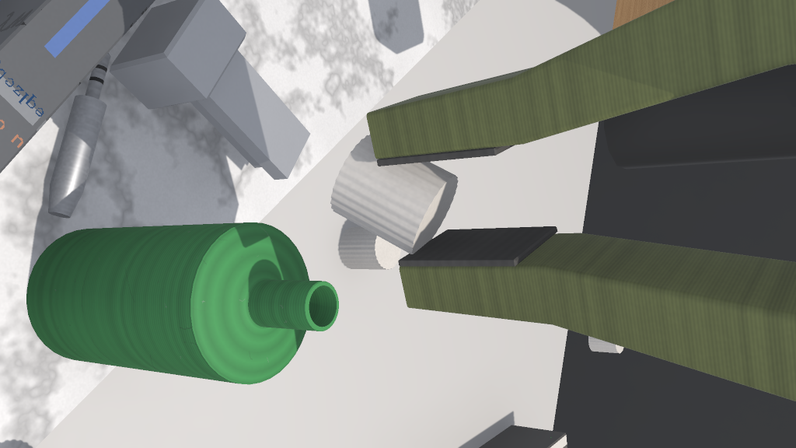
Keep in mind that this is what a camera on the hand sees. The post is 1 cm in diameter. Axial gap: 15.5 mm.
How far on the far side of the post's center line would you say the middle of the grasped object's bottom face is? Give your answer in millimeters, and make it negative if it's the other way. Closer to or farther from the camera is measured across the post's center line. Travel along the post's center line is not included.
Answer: -8

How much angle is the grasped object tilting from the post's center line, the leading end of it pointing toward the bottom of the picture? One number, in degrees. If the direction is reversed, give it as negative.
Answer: -29

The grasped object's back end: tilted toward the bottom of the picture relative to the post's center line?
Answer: yes

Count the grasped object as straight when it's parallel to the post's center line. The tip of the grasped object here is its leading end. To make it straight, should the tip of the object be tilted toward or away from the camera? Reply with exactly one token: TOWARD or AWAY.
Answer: AWAY

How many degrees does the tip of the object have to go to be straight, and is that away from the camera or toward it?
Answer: 21°, away from the camera
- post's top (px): (323, 306)
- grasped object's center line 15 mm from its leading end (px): (427, 211)
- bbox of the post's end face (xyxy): [305, 281, 339, 331]
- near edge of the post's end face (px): (305, 308)
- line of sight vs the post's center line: 48 degrees
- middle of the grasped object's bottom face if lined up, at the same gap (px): (384, 309)
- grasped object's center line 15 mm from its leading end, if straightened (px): (424, 167)
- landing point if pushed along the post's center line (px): (293, 178)
